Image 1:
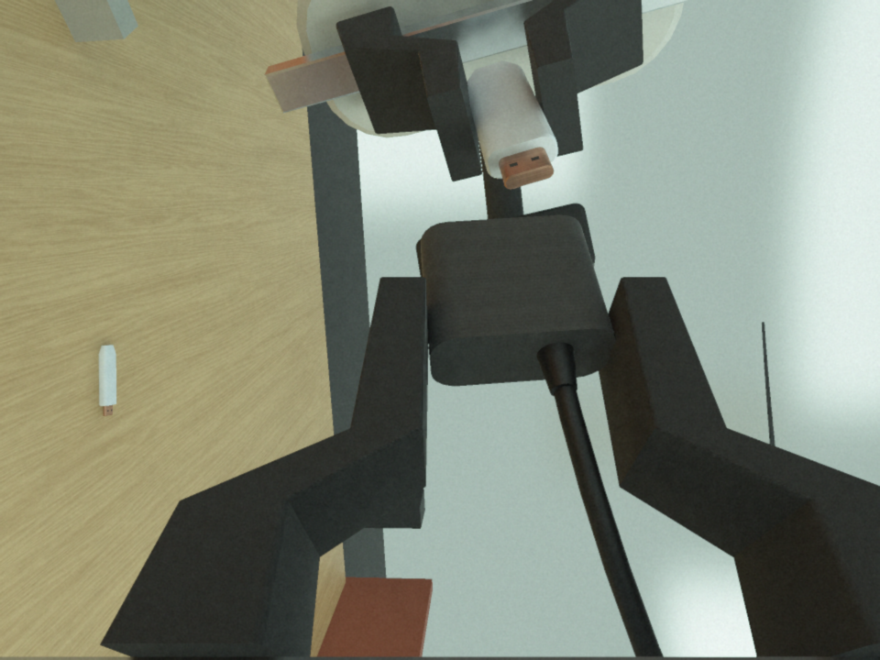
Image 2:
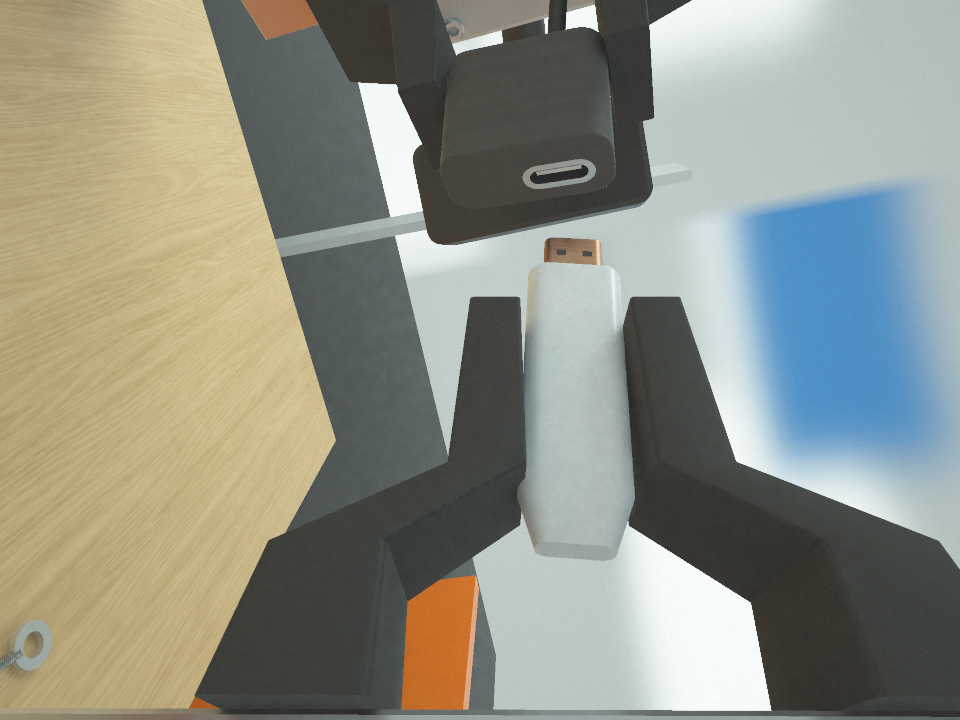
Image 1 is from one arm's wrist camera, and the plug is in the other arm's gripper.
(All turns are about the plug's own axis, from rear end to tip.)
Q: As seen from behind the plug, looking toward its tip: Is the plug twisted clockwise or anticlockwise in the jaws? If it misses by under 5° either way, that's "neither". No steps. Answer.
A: neither
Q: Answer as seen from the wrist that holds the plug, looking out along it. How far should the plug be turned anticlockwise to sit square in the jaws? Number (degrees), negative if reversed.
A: 1
